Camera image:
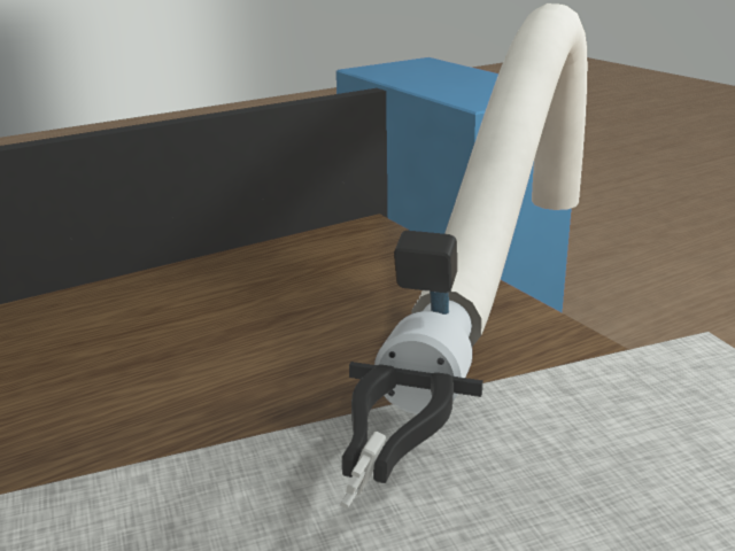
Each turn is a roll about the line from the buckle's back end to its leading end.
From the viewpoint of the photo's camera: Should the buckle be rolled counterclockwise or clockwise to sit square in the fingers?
counterclockwise

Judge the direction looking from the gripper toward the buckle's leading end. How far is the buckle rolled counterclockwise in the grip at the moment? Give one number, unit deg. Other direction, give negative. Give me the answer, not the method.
18
